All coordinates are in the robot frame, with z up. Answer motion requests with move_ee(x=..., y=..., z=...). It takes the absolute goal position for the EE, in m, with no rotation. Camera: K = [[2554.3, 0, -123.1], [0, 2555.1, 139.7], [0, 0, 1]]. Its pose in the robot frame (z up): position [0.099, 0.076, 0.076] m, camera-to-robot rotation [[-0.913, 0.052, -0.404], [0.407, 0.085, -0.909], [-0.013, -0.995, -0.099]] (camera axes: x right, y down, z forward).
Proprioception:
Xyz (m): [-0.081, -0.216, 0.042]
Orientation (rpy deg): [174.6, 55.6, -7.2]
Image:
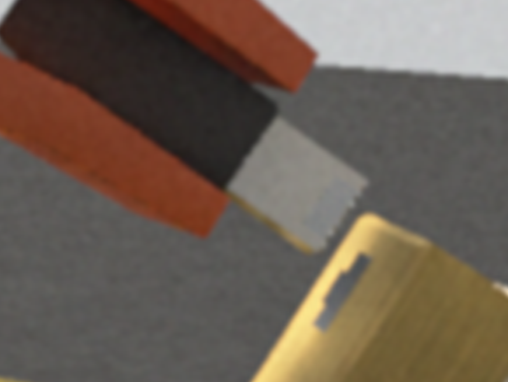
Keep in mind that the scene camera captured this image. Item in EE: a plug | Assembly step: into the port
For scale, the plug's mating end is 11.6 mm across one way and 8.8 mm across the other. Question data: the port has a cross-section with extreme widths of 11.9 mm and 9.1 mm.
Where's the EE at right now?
[-0.081, -0.216, 0.042]
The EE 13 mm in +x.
move_ee(x=-0.068, y=-0.216, z=0.042)
